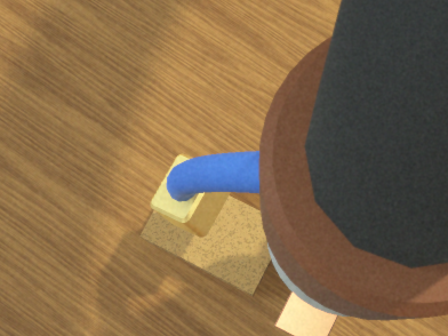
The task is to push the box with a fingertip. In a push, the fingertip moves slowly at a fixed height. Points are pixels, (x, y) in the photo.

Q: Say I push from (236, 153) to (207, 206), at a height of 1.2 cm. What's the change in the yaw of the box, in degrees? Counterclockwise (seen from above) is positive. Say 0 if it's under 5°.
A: 7
